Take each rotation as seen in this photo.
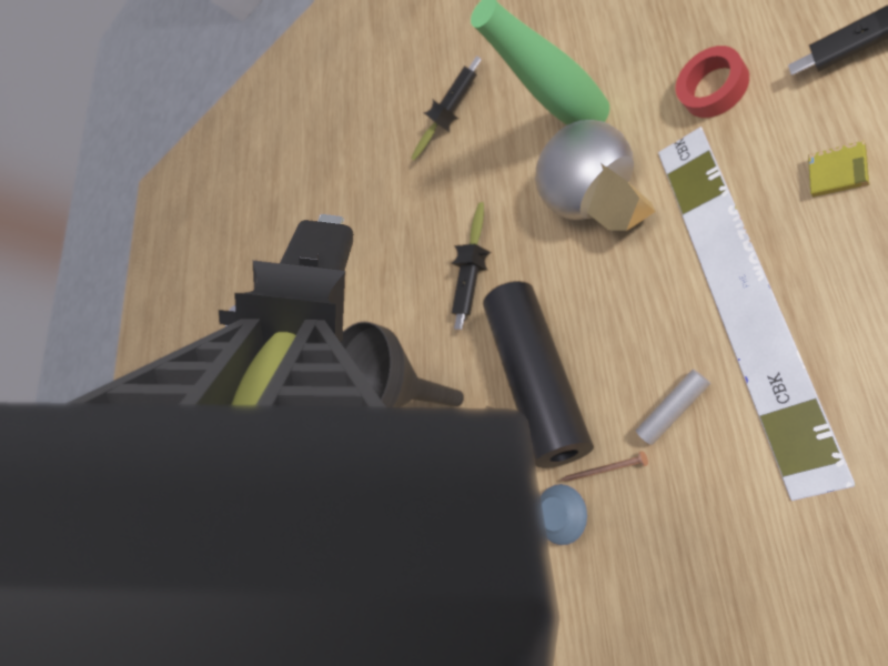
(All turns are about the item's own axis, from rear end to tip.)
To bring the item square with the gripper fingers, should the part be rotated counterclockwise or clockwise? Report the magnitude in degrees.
Counterclockwise, 7 degrees
